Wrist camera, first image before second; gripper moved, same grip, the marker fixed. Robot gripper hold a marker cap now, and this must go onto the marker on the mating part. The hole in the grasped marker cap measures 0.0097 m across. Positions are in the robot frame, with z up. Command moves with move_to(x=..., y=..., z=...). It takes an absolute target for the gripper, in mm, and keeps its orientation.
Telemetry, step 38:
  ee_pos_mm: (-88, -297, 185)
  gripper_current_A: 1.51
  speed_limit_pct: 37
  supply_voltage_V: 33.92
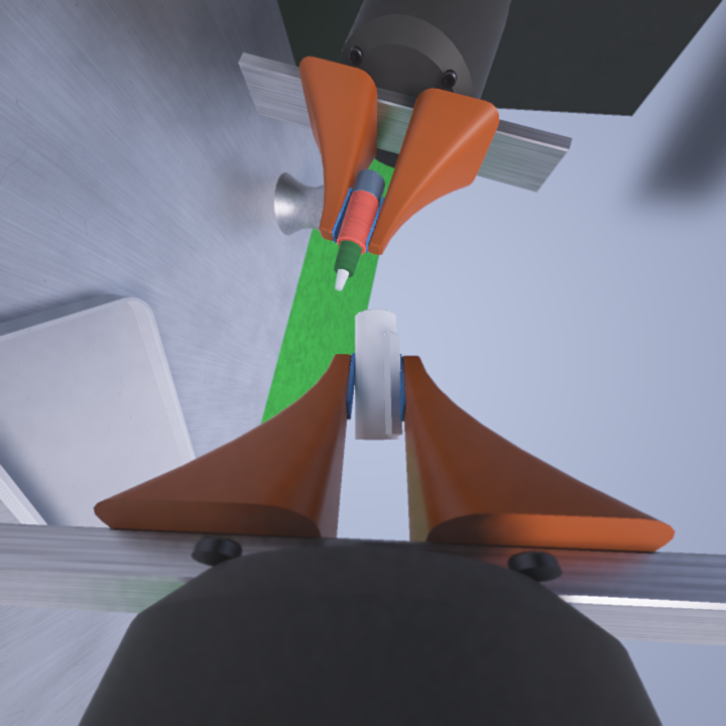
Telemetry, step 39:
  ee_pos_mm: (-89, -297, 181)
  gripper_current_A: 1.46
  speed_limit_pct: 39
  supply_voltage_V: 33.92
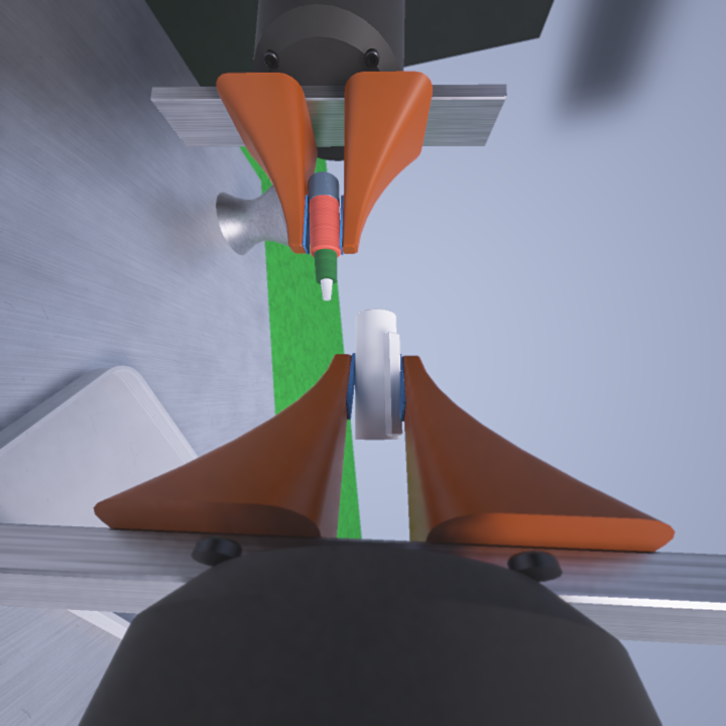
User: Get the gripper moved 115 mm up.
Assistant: move_to(x=-89, y=-297, z=296)
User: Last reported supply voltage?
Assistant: 33.92 V
